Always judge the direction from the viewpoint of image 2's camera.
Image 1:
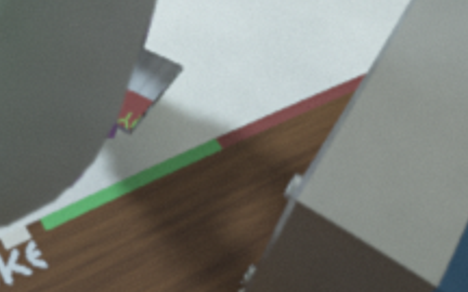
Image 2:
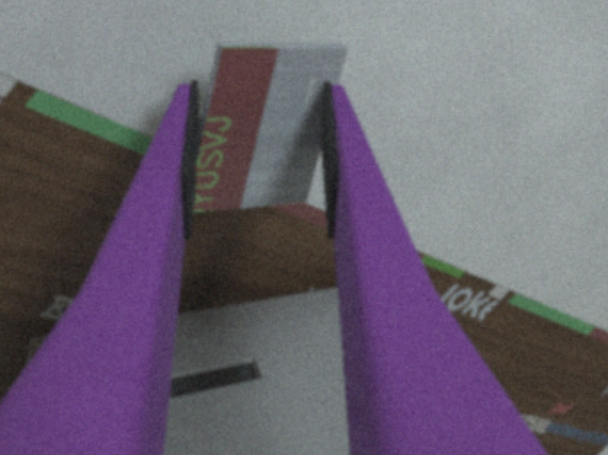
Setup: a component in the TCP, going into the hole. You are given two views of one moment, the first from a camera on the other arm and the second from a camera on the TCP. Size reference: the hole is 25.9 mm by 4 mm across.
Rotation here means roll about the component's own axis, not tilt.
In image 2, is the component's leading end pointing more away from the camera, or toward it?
Away
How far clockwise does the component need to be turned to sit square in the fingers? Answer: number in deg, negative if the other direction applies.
+24
